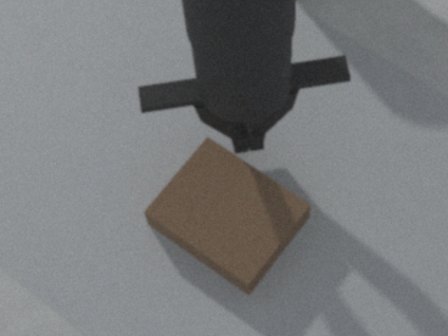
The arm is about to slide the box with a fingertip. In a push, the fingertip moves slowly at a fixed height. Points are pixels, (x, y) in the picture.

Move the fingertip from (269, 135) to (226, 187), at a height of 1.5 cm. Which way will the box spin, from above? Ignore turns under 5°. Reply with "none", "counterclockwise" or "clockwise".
counterclockwise
